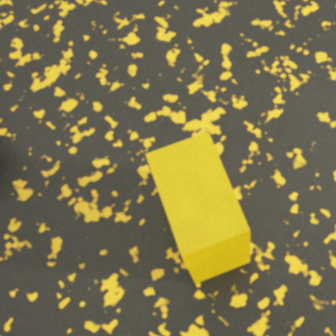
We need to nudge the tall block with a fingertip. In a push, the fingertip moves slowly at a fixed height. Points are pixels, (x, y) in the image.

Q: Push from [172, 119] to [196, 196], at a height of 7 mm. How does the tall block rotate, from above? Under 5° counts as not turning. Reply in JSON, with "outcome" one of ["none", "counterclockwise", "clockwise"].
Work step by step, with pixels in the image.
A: In the image, it goes mostly down.
The center of mass is at [201, 211]. Projected to the push's height, it's at [205, 225].
The push's line passes through the center of mass.
Pushing down, through the center of mass, slides it with almost no turn.
Answer: {"outcome": "none"}
